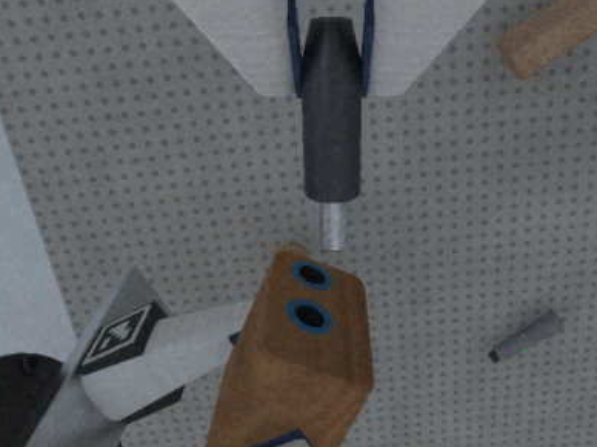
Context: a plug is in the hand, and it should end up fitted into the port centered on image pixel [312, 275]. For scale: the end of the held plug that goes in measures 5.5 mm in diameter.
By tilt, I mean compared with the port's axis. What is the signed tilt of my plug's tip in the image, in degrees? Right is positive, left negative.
23°

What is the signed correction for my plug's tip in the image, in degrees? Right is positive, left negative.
-23°

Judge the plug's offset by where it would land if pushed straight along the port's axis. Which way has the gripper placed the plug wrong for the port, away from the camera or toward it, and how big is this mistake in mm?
Toward the camera, 7.3 mm.

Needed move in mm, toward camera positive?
-7.3 mm
